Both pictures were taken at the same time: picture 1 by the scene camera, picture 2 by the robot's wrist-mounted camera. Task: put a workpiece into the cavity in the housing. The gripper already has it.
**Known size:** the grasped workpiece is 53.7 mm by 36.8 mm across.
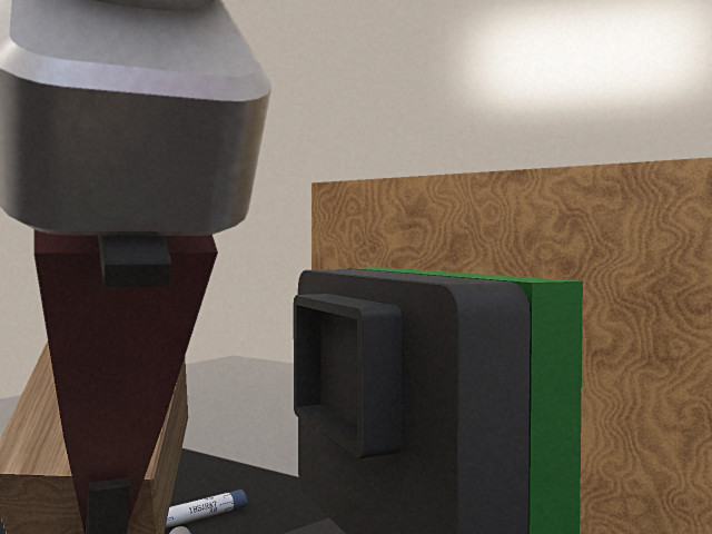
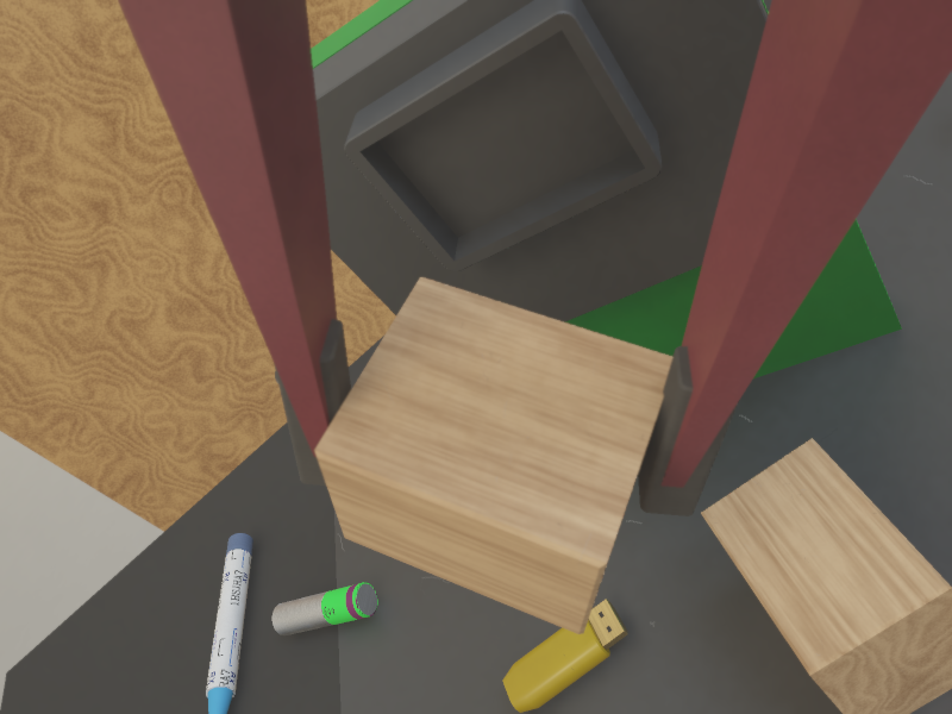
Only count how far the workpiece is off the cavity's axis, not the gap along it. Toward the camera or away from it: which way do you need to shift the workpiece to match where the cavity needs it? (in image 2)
Toward

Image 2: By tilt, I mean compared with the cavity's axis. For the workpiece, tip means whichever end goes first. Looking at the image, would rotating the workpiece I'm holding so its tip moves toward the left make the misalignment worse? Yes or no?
No

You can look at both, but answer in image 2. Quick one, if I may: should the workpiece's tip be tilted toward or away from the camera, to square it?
Away

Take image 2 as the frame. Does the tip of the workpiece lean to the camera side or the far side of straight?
It leans to the camera side, by 8.1°.

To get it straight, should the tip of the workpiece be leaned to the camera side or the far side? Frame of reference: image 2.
Lean it 8.1° to the far side.

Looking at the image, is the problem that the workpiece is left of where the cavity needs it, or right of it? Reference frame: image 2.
It's right of it.

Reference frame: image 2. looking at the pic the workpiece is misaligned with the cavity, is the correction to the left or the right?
to the left

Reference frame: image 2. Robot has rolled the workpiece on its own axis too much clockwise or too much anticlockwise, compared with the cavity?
clockwise

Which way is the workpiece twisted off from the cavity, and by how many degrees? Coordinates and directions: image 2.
Clockwise, 35.9°
